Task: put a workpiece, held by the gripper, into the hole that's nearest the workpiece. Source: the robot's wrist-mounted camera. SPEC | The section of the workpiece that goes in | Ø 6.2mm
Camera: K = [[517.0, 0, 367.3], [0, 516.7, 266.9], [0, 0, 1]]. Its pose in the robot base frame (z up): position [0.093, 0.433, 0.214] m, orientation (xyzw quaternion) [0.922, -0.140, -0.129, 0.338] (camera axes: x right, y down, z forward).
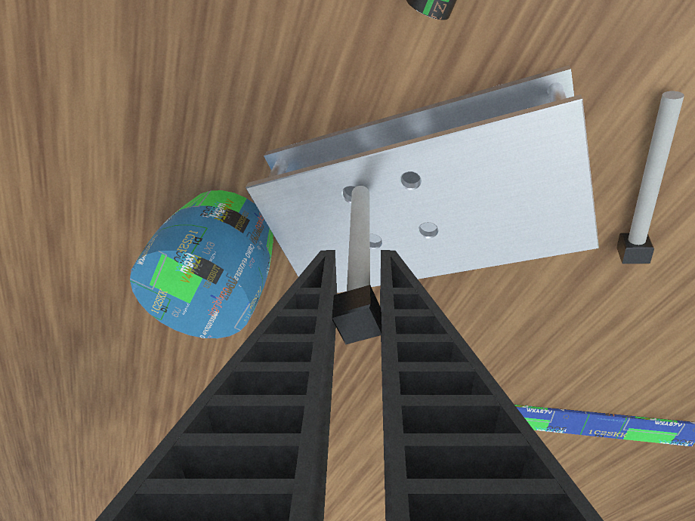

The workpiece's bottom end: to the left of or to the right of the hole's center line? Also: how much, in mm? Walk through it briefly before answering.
Leading end at (360, 193), hole at (351, 194)
Gap along the axis ≈ 2.3 mm
Pushed straight in, it lands at (361, 190)
Its miss has a component of 8.2 px right
Scale that way ≈ 2.85 px/mm
Offset = 8.2 / 2.85 = 2.9 mm
Answer: right, 2.9 mm

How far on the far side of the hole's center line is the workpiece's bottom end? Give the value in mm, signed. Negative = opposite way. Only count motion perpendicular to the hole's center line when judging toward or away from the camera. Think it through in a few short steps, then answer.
Leading end at (360, 193), hole at (351, 194)
Gap along the axis ≈ 2.3 mm
Pushed straight in, it lands at (361, 190)
Its miss has a component of 7.3 px to the near side
Scale that way ≈ 2.36 px/mm
Offset = 7.3 / 2.36 = 3.1 mm
Answer: -3.1

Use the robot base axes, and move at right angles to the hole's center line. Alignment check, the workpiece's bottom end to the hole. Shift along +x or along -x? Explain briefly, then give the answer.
Move right ≈ -2.9 mm, along [0.82, -0.57, 0.00]
Move to the far side ≈ 3.1 mm, along [-0.57, -0.82, 0.00]
x: -2.9 × 0.82 + 3.1 × -0.57 = -4.1 mm
Answer: -x

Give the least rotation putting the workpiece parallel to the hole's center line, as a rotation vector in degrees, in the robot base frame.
[2, -10, 0]

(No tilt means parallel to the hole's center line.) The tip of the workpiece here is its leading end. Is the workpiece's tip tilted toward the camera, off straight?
No.

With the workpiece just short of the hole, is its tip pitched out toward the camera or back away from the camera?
Back away from the camera

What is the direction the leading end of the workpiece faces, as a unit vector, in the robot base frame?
[-0.17, -0.04, -0.99]

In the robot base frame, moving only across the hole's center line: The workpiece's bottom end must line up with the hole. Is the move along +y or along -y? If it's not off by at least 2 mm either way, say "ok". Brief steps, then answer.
Move right ≈ -2.9 mm, along [0.82, -0.57, 0.00]
Move to the far side ≈ 3.1 mm, along [-0.57, -0.82, 0.00]
y: -2.9 × -0.57 + 3.1 × -0.82 = -0.9 mm
Answer: ok

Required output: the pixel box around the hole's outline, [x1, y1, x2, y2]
[342, 186, 361, 202]

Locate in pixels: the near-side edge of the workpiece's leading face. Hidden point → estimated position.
(362, 185)

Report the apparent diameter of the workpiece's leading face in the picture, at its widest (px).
18 px

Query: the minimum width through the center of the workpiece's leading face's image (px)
16 px

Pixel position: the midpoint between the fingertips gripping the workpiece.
(358, 277)

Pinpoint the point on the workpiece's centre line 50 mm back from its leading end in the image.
(358, 282)

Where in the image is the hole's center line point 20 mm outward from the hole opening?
(341, 229)

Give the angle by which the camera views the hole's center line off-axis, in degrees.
35°

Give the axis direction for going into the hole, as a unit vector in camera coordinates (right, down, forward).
[0.14, -0.66, 0.74]

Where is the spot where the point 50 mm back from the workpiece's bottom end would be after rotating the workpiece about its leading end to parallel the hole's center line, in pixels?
(332, 294)
